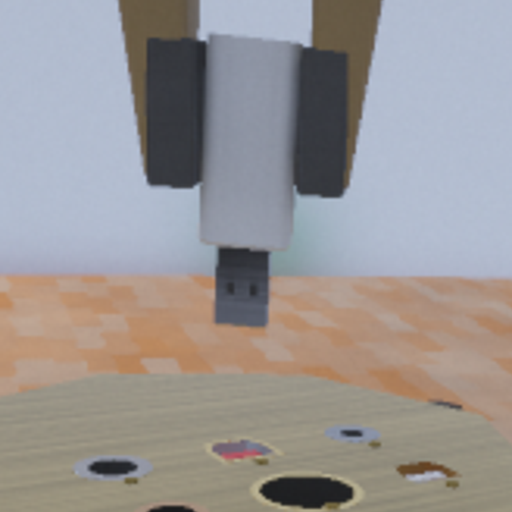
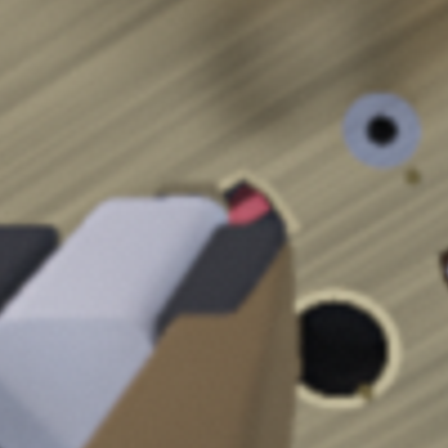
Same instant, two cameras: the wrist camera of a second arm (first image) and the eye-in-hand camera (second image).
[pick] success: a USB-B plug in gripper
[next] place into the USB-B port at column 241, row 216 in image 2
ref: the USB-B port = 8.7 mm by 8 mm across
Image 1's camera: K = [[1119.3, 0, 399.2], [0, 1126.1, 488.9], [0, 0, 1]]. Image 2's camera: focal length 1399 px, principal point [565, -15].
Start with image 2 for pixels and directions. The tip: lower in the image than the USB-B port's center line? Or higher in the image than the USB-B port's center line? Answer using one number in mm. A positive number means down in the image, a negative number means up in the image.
-7
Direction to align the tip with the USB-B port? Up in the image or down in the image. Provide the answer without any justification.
Down
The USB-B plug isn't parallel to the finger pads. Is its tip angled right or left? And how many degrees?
2 degrees left
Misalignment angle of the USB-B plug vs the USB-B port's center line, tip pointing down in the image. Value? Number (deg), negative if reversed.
1
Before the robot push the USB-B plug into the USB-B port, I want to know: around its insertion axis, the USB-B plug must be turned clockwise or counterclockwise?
Counterclockwise
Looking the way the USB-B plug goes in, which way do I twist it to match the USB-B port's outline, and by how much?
Counterclockwise, 32°
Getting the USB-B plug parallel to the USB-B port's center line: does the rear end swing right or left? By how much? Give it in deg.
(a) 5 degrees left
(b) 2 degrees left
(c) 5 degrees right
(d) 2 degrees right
b
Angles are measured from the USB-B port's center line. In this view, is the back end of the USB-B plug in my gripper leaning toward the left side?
No
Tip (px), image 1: [241, 322]
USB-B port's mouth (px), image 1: [240, 449]
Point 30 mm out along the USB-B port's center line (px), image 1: [243, 252]
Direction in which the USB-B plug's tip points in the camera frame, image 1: [-0.10, 0.94, 0.31]
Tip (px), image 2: [191, 213]
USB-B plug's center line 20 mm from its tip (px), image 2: [141, 285]
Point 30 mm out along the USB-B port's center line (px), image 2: [170, 325]
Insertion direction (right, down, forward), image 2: [0.01, -0.20, 0.98]
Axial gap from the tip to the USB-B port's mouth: 18 mm
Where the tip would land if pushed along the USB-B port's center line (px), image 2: [232, 158]
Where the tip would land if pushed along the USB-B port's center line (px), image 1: [240, 435]
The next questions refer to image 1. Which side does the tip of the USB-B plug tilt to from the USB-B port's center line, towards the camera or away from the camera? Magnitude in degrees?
1 degree towards
